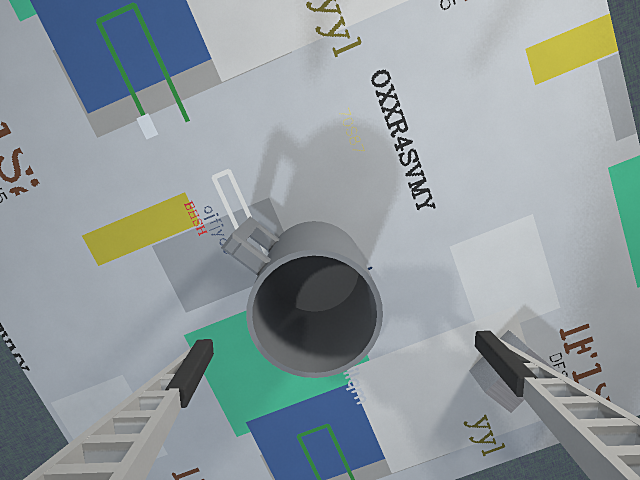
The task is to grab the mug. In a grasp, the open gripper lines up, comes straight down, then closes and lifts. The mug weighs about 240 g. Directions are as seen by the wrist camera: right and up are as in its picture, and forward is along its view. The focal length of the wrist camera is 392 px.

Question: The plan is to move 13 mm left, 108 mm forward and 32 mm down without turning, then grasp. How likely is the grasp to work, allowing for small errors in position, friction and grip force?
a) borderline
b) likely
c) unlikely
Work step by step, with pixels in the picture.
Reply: Open fingertips: (236, 350) and (392, 345)
Their height above the table: 72 mm
Way in: clear.
The fingers overlap it by 28 mm from their tips.
They meet a corner or a slope.
That's too steep for friction to hold.
Answer: c

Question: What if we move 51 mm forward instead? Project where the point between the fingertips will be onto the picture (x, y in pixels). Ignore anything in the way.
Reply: (338, 317)

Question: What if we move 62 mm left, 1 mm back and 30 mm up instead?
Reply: (189, 267)
